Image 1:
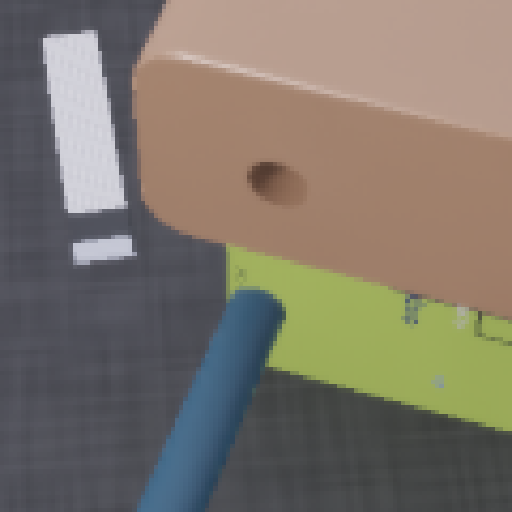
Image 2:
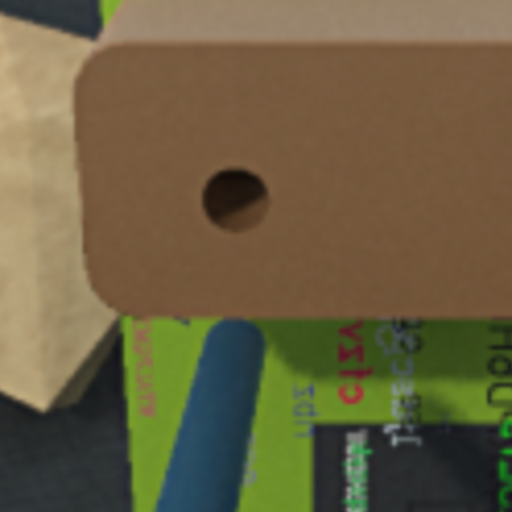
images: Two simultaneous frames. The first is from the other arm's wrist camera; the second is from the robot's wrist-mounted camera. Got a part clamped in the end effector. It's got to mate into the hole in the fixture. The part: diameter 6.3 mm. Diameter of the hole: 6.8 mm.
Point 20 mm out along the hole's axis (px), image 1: [216, 335]
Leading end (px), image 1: [258, 307]
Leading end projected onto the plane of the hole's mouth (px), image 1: [277, 259]
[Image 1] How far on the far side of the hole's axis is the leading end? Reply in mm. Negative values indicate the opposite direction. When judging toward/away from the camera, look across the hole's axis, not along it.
12.6
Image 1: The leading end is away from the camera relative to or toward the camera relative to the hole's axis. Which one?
Away
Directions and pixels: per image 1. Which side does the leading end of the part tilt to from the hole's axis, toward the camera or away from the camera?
Away
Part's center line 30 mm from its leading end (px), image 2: [205, 473]
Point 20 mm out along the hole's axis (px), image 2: [218, 277]
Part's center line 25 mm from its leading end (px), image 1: [179, 491]
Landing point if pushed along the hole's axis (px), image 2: [240, 319]
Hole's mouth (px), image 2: [235, 200]
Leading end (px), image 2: [235, 347]
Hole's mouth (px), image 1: [278, 184]
